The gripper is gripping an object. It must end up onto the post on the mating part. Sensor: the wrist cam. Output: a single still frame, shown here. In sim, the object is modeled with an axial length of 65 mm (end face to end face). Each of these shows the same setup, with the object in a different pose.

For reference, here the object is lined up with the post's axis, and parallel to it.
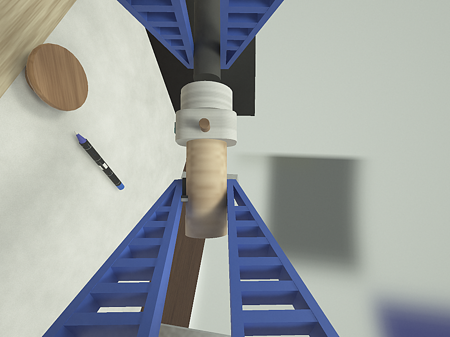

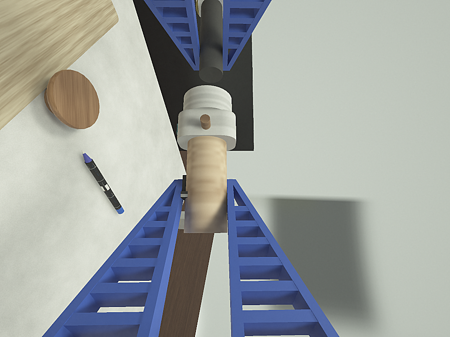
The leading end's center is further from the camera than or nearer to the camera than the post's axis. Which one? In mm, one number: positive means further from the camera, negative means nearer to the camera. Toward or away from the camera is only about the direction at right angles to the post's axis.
-1.6

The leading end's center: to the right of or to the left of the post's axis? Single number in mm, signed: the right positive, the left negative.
-1.4

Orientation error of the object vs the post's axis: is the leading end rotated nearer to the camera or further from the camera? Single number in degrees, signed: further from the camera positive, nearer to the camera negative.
0

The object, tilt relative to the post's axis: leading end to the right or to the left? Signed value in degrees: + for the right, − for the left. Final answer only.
0

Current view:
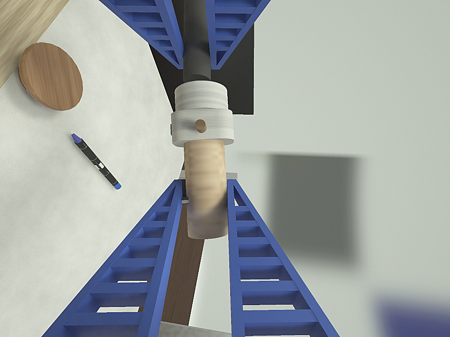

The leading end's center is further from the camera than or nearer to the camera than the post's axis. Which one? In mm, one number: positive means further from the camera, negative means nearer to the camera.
-0.3

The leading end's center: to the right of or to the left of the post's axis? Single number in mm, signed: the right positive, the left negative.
2.0

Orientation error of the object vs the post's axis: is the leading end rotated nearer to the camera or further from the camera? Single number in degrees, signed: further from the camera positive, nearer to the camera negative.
-1

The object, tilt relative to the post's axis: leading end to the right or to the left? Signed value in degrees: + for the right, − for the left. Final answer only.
-3

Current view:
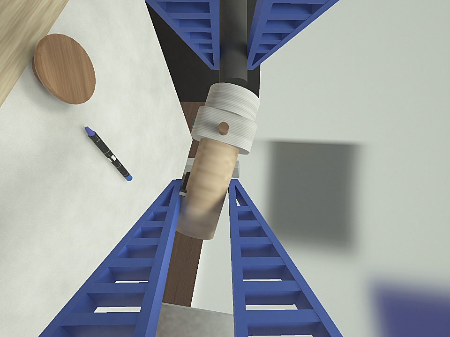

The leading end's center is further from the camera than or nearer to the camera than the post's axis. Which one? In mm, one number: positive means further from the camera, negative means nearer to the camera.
1.4

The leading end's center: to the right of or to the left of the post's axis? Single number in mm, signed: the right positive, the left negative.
0.8

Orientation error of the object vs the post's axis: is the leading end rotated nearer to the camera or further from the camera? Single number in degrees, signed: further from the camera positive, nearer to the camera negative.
3

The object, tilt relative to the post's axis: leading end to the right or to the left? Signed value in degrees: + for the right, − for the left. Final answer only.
17

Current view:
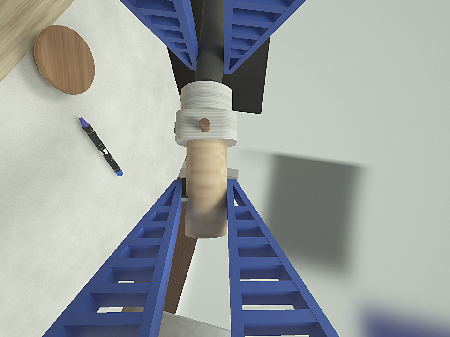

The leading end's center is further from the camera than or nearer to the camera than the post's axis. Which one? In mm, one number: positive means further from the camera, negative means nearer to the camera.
-0.2

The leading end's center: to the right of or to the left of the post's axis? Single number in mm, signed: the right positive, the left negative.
-0.1

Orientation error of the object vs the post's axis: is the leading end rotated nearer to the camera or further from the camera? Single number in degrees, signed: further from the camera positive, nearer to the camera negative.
2

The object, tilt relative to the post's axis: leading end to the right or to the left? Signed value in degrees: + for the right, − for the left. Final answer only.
-6

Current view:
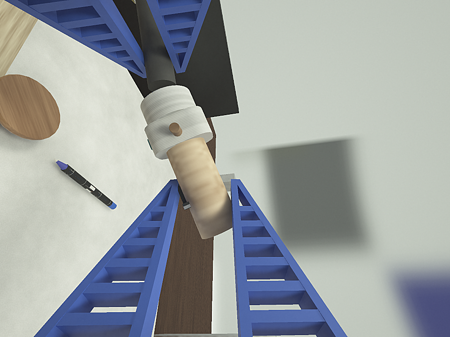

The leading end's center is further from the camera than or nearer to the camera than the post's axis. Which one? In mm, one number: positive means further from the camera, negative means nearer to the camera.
2.5

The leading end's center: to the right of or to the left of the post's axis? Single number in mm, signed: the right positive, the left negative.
0.6

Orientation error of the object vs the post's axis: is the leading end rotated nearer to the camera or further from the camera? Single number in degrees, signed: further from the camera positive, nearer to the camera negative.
3

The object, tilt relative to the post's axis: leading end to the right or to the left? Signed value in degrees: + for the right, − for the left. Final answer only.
-14

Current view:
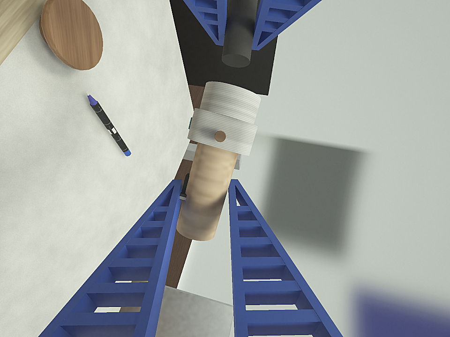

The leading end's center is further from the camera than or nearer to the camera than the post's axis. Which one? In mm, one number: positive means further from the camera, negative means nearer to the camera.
-5.6

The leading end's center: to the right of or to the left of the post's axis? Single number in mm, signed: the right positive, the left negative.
0.7

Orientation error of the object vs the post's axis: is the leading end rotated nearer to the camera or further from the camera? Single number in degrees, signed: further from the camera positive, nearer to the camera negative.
-8

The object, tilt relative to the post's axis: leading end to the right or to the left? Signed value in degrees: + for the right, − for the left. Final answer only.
9

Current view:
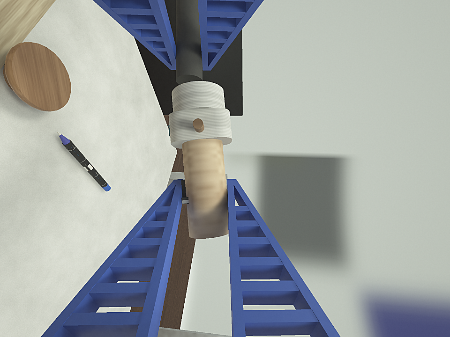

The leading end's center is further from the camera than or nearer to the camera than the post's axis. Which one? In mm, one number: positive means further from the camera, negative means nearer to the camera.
-2.9

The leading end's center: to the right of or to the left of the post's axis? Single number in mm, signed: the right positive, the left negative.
4.0

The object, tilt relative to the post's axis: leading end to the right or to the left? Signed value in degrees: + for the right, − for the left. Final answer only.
-4
